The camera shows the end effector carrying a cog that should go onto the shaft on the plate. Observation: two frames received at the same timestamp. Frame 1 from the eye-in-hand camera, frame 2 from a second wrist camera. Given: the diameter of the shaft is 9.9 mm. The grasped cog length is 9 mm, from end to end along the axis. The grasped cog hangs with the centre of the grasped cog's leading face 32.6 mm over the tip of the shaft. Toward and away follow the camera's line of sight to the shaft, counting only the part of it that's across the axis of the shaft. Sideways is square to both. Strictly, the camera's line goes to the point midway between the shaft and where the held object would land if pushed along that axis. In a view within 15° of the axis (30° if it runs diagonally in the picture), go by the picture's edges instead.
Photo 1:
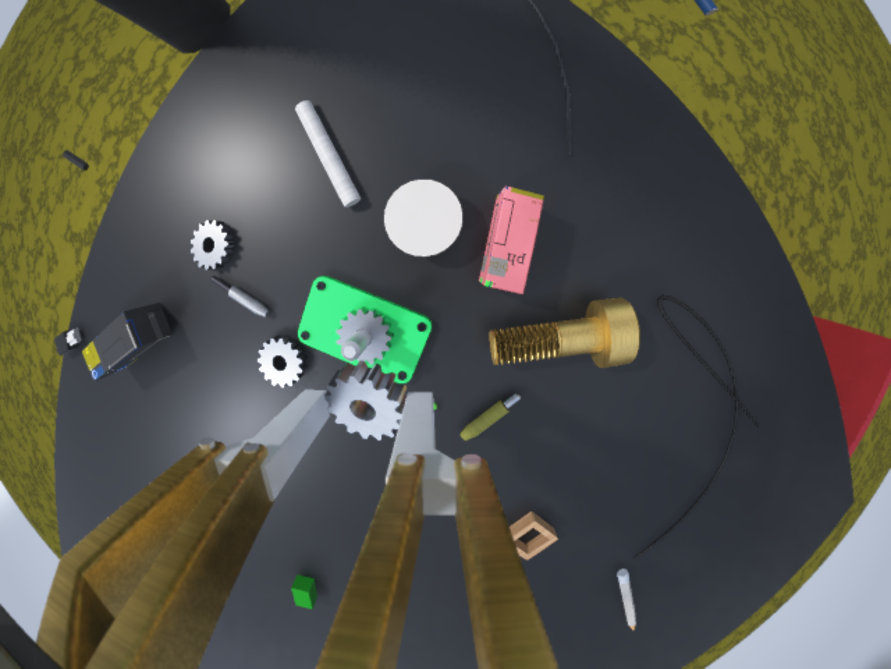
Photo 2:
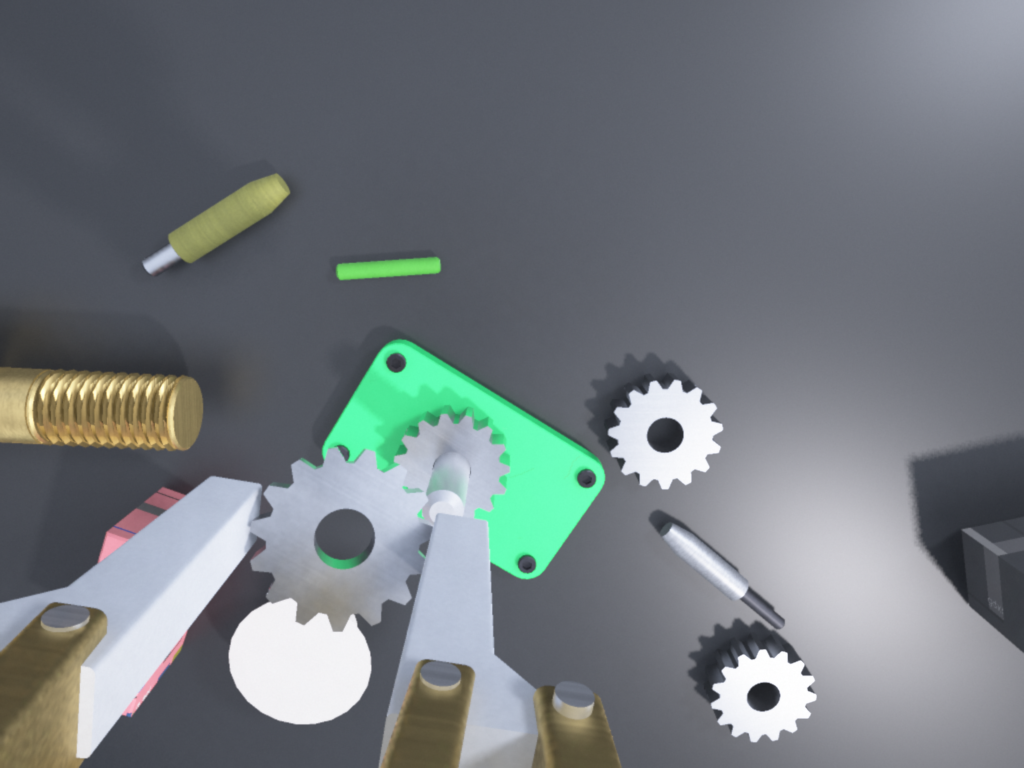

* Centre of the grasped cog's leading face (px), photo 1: [371, 394]
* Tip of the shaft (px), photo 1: [349, 352]
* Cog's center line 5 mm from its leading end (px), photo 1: [366, 402]
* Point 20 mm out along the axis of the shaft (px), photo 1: [337, 364]
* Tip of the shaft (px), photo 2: [442, 513]
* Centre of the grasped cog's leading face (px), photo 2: [344, 531]
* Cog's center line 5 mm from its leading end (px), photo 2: [344, 535]
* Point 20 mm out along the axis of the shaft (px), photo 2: [433, 552]
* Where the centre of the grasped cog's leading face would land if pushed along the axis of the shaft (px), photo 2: [375, 470]
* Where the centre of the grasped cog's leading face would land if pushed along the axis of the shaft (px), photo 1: [384, 367]

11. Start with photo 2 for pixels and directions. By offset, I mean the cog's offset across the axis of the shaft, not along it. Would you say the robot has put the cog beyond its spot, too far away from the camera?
No

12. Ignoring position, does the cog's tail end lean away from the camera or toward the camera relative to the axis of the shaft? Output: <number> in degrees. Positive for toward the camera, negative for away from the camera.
20

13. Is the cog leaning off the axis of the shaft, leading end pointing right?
No
